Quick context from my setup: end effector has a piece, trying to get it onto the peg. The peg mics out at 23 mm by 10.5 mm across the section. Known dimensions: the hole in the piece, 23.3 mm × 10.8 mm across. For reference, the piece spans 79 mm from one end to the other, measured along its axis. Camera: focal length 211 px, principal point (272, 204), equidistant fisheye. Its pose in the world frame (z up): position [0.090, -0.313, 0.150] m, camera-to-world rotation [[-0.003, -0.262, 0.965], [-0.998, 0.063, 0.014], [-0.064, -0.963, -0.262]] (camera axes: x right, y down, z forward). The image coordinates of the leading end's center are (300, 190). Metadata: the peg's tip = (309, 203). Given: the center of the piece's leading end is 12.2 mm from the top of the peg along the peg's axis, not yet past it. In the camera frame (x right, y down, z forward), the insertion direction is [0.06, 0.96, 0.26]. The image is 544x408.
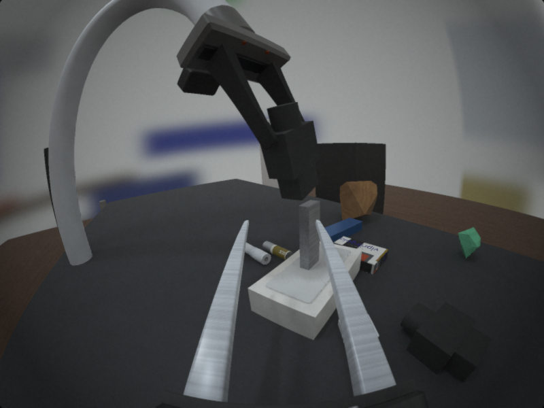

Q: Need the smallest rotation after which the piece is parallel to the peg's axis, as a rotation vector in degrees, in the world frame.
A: [10, 13, 0]
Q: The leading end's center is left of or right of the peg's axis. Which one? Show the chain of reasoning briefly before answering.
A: Leading end at (300, 190), peg at (309, 203)
Gap along the axis ≈ 12.2 mm
Pushed straight on, it lands at (301, 203)
Its miss has a component of 8.6 px left
Scale that way ≈ 1.05 px/mm
Offset = 8.6 / 1.05 = 8.2 mm
Final answer: Left
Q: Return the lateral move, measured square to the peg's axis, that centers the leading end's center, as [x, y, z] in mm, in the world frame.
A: [-2.2, -7.9, 0.0]
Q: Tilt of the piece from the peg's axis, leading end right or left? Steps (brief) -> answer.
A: Leading end at (300, 190)
50 mm back along its center line: (290, 138)
If it were straight, that would be at (298, 136)
The difference has a component of 7.8 px left
At about 1.14 px/mm, that's 7.8 / 1.14 = 6.8 mm
Its top leans asin(6.8 / 50) = 8° that way, so its leading end points right
Final answer: Right
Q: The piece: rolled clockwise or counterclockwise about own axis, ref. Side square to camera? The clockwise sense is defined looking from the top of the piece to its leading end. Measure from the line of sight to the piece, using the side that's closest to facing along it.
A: Clockwise
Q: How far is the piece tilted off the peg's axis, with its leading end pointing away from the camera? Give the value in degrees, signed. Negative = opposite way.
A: 14
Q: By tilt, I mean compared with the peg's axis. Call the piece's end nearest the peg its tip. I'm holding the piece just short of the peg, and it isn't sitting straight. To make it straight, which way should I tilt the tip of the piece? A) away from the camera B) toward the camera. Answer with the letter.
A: B
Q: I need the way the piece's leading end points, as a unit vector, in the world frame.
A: [0.22, -0.17, -0.96]
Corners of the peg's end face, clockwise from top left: (298, 205), (310, 199), (319, 201), (308, 207)
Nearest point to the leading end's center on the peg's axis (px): (309, 190)
